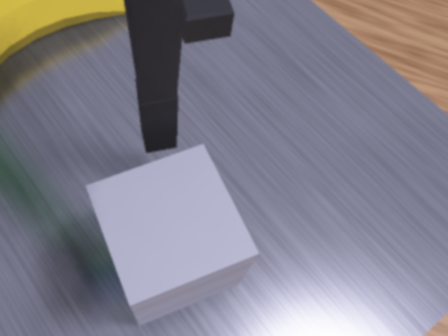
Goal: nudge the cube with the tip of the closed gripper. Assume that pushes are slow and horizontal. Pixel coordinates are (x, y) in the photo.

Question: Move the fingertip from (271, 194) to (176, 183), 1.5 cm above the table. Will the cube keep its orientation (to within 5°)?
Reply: No
